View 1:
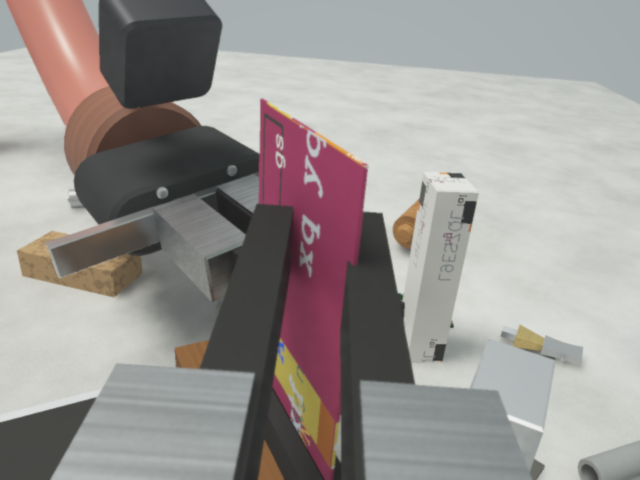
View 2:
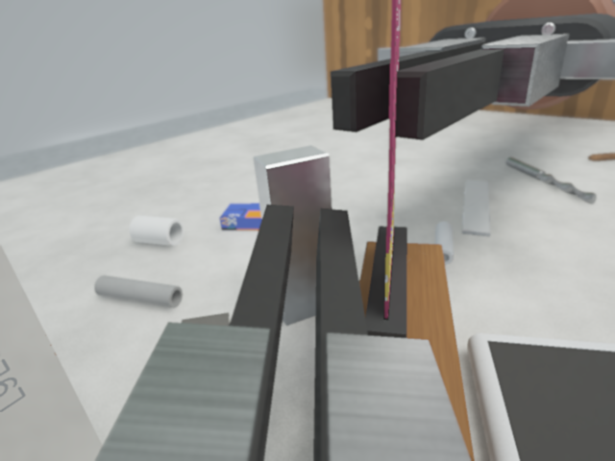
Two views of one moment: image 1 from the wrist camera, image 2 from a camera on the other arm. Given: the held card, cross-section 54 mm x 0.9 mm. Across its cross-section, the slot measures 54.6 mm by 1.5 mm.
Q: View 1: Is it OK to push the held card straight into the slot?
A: Yes. It's lined up and straight, so slide it straight in.
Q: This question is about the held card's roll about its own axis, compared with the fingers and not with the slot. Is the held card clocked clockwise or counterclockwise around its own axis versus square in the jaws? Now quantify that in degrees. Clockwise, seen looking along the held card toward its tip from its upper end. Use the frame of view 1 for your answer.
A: Counterclockwise, 28°
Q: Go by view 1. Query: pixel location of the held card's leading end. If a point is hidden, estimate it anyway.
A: (289, 413)
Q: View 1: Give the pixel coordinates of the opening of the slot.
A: (289, 414)
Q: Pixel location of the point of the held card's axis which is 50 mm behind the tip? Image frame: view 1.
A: (297, 266)
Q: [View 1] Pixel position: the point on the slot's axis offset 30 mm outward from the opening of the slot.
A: (293, 331)
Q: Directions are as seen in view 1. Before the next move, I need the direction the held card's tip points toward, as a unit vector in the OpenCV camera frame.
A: [-0.07, 0.89, 0.45]
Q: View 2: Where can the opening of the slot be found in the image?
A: (389, 268)
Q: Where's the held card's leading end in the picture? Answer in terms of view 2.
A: (389, 268)
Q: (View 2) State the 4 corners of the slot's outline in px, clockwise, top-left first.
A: (390, 232), (394, 233), (388, 318), (383, 317)
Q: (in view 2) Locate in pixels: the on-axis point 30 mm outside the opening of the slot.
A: (391, 189)
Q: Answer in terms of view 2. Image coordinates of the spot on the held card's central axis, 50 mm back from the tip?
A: (393, 124)
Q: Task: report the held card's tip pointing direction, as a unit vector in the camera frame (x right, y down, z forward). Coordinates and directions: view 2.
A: [0.07, 0.88, 0.46]
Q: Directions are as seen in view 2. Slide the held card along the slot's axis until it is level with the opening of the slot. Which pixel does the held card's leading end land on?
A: (389, 268)
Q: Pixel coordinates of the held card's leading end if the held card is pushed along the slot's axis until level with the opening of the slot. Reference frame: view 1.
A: (288, 414)
